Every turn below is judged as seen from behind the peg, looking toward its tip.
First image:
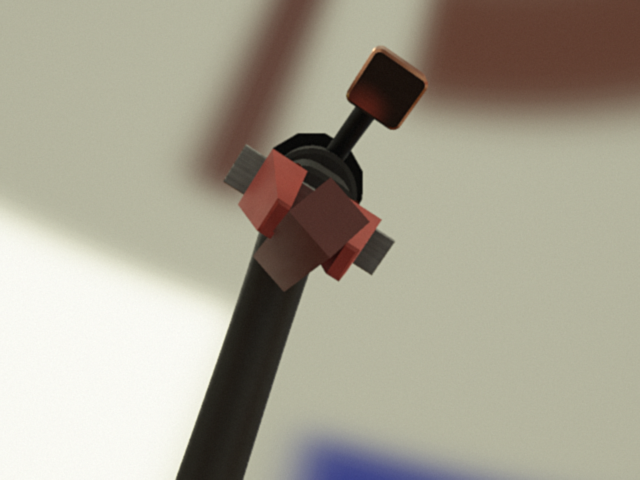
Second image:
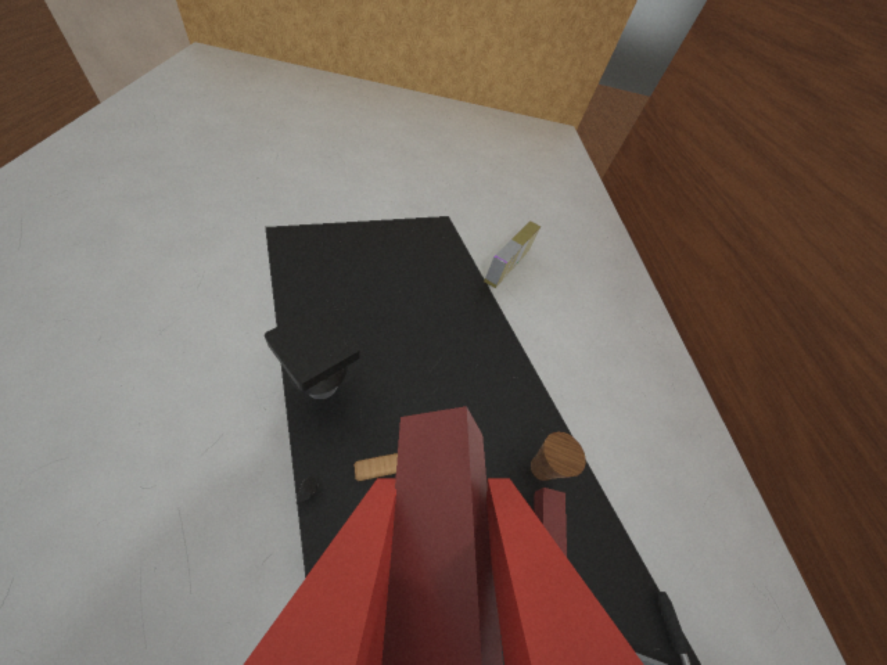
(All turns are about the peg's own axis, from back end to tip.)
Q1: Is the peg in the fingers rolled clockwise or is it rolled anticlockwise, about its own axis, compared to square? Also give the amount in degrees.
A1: Anticlockwise, 18°
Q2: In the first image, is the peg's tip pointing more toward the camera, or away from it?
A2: Toward
